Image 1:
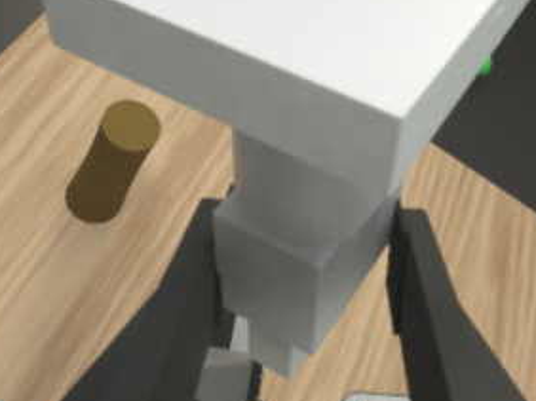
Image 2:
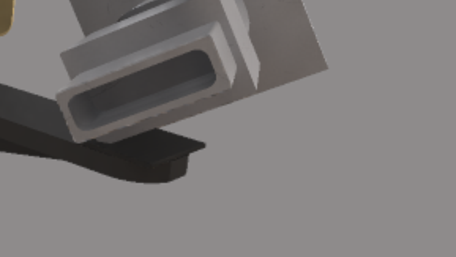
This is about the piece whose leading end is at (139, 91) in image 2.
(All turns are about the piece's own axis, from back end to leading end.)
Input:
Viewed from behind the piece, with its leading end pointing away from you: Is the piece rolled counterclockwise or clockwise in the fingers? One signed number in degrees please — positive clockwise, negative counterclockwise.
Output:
29

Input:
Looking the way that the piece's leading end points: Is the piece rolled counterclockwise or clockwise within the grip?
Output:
clockwise

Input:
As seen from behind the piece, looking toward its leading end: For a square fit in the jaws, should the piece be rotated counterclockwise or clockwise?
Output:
counterclockwise

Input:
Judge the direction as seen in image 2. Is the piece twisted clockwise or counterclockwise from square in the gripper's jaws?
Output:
counterclockwise
